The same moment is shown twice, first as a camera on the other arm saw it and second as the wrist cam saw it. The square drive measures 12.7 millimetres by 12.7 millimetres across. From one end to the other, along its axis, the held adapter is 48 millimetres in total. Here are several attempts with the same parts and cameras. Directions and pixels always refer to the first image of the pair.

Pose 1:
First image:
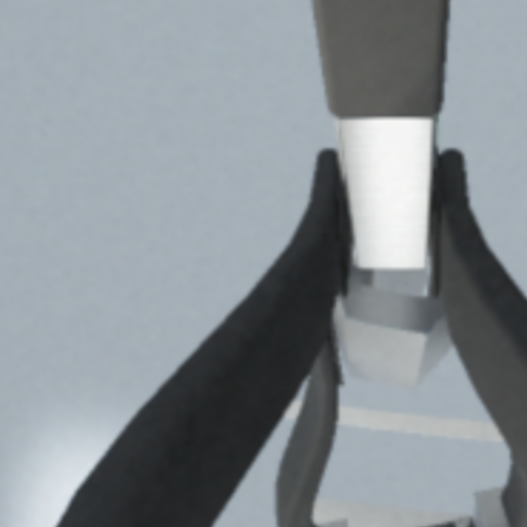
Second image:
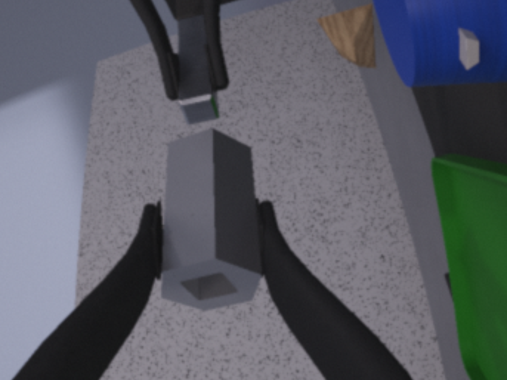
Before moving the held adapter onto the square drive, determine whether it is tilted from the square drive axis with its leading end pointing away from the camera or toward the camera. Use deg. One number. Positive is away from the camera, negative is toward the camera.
0.9
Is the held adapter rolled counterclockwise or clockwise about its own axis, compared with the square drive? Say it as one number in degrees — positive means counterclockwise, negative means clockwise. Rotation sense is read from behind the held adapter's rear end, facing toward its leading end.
10.9
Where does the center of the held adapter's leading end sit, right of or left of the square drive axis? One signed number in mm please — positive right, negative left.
1.2
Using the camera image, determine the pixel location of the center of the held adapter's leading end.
(399, 260)
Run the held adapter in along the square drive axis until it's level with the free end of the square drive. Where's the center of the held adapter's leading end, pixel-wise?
(398, 219)
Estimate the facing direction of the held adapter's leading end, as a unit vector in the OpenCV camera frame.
[0.04, -0.39, -0.92]
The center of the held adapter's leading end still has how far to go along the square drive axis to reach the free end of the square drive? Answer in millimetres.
21.6 mm

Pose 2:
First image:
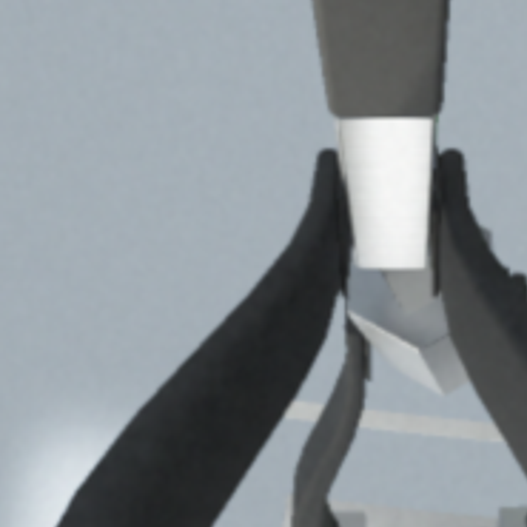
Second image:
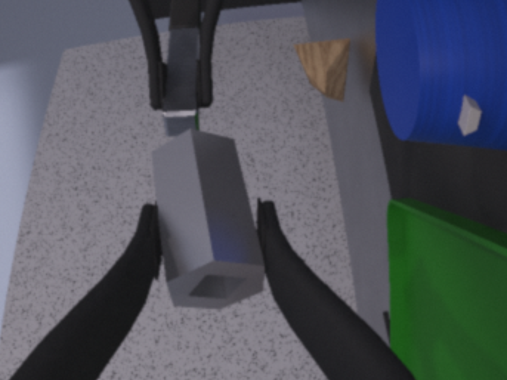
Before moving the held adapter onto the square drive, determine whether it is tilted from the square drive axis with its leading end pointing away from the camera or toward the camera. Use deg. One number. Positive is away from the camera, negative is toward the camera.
-1.5
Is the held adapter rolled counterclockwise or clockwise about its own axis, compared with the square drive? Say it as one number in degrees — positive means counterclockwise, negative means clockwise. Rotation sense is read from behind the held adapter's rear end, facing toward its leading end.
-29.0
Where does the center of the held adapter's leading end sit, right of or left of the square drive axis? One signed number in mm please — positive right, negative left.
5.0
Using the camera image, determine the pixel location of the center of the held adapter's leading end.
(419, 270)
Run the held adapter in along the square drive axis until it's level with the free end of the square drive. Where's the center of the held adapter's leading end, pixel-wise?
(421, 238)
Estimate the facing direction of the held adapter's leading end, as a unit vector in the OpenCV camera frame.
[-0.13, -0.35, -0.93]
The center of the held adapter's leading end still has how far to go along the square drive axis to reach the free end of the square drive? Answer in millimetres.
17.7 mm

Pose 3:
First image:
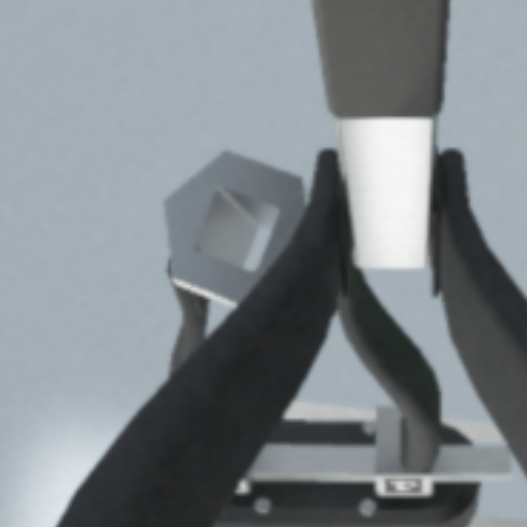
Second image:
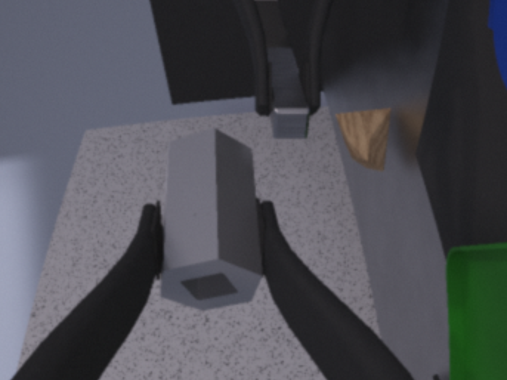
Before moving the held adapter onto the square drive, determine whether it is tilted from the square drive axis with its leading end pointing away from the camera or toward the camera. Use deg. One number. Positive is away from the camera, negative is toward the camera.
-11.2
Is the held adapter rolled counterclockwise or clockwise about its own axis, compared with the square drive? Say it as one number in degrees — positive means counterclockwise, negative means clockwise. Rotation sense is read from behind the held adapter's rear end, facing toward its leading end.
20.4
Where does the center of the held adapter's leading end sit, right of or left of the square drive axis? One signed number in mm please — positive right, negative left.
-27.1
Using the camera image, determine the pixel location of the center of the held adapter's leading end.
(236, 228)
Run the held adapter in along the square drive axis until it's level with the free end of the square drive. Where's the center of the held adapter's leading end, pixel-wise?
(225, 203)
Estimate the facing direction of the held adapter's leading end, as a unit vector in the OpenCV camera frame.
[-0.02, -0.18, -0.98]
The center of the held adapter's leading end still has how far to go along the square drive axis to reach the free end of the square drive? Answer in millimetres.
12.4 mm
